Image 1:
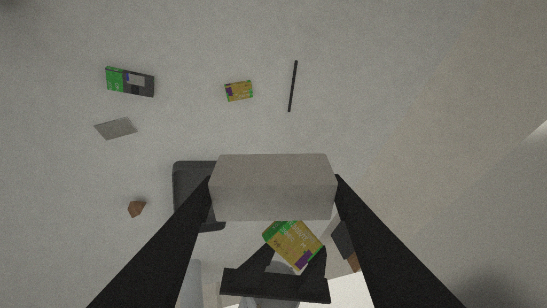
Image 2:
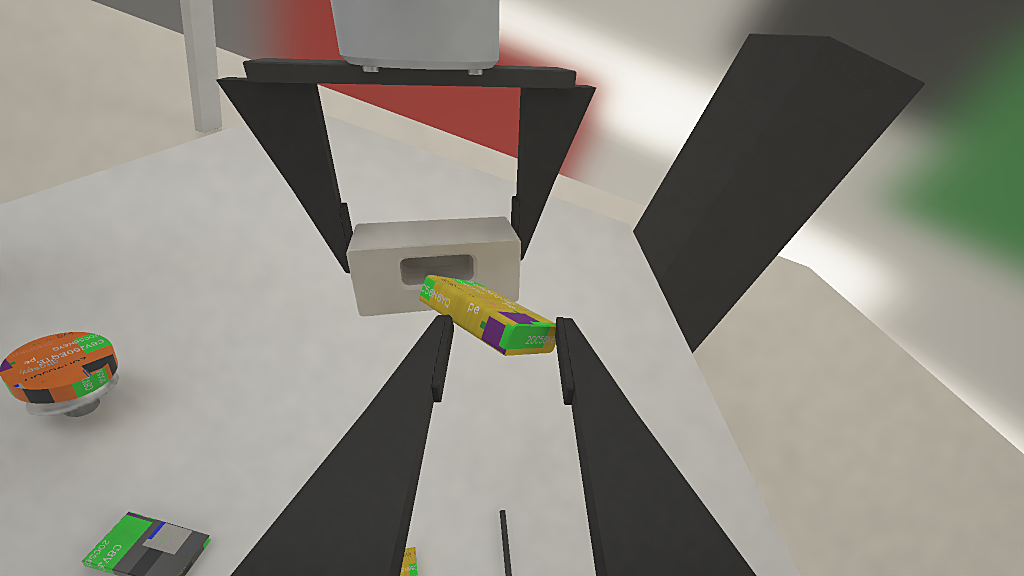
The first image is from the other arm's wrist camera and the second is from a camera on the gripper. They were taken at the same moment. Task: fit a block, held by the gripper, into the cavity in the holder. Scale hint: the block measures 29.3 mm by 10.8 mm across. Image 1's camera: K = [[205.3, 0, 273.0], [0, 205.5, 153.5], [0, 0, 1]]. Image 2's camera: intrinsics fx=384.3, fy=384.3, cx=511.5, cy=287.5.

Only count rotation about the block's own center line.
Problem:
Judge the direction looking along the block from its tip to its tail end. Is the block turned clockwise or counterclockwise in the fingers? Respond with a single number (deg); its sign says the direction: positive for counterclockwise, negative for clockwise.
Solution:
27
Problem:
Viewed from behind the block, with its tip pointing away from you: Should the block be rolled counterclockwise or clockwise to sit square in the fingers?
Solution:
counterclockwise
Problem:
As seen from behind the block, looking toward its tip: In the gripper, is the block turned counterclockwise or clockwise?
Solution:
clockwise
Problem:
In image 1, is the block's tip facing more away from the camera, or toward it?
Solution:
toward
